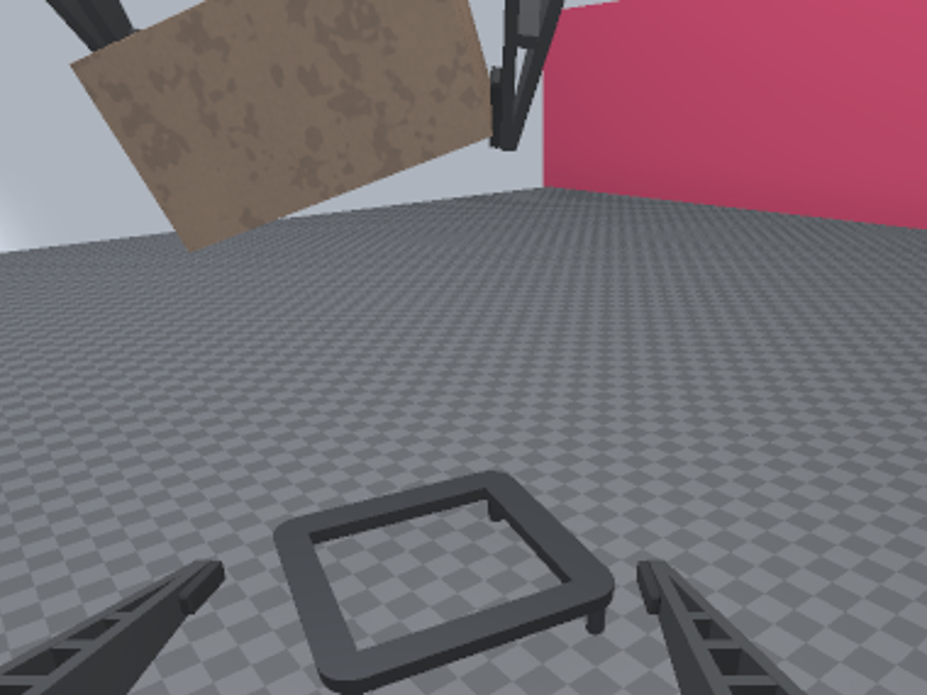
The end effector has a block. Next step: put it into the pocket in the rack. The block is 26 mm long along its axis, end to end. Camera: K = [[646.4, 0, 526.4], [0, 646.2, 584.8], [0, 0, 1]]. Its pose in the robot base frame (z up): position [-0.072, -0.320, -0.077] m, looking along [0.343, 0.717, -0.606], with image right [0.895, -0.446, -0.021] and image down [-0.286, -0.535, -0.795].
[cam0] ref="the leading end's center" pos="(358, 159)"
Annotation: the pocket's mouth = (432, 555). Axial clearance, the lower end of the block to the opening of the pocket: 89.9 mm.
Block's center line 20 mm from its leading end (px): (302, 27)
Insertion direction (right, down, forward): [0.02, 0.80, 0.61]
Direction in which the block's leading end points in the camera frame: [0.30, 0.67, 0.68]
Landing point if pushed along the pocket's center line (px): (416, 548)
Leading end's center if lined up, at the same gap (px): (379, 159)
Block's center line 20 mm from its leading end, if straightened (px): (337, 20)
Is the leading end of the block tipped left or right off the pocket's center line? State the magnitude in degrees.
Right, 17 deg
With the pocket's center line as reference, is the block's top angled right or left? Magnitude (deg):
Left, 17 deg
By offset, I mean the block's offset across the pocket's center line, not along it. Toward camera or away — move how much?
4 mm toward the camera.
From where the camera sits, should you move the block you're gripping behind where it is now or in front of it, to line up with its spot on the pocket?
In front
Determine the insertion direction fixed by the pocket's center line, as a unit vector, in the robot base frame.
[0.00, 0.00, -1.00]
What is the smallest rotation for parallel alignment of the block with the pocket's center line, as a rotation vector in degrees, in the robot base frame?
[0, 18, 0]
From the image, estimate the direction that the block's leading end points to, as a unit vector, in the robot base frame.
[0.31, -0.01, -0.95]
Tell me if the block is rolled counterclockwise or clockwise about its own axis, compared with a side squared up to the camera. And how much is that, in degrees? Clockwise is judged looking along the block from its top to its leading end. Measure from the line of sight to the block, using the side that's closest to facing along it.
Clockwise, 13 deg
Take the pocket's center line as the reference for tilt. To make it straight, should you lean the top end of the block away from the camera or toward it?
away
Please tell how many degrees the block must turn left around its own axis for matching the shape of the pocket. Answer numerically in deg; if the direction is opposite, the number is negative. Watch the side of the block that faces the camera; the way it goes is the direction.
-25
